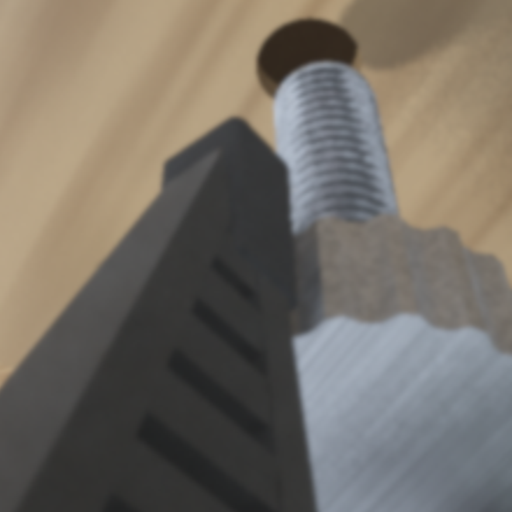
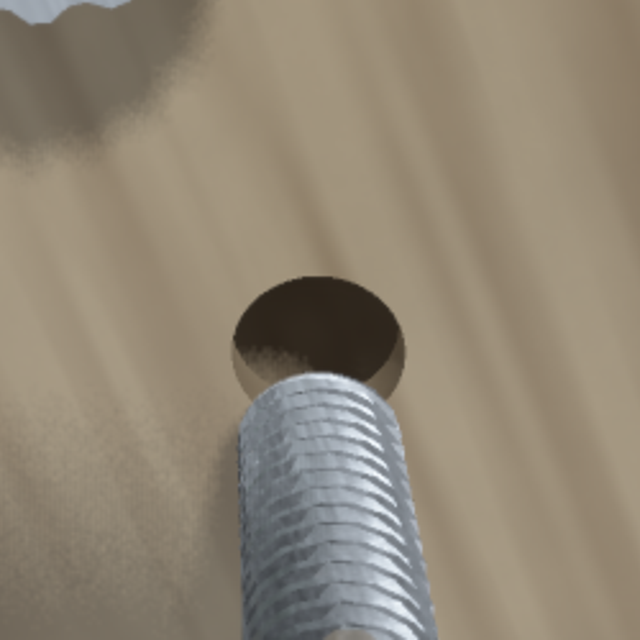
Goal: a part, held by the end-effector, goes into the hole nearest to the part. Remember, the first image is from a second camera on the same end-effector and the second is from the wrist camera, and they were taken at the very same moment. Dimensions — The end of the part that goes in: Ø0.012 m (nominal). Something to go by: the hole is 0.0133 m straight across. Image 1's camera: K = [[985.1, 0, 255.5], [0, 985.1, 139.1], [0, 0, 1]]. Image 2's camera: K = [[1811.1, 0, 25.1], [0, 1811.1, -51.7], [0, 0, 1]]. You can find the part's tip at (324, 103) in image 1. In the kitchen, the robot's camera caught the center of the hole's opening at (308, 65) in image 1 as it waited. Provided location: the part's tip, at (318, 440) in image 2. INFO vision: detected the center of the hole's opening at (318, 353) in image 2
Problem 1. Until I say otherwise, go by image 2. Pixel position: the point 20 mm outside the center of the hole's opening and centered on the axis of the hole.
(335, 508)
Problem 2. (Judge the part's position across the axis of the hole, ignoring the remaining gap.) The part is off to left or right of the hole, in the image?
Left
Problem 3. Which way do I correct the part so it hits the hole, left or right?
right
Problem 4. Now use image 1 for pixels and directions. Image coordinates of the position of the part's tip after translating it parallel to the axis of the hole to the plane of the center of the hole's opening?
(319, 62)
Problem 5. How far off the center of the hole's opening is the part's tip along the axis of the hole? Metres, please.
0.0099 m
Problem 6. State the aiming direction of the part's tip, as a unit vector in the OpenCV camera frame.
[-0.01, -0.56, 0.83]
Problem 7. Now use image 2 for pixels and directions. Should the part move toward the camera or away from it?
toward
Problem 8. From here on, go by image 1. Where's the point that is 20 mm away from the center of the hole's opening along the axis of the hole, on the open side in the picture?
(318, 156)
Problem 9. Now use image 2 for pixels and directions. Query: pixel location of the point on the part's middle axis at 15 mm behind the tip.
(332, 571)
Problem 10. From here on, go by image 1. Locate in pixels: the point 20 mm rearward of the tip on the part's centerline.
(338, 209)
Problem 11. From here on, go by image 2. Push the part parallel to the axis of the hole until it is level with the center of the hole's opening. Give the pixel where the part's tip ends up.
(311, 368)
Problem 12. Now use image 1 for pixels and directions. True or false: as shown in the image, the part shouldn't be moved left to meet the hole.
False
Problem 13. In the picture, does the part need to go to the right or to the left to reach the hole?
It needs to go to the left.
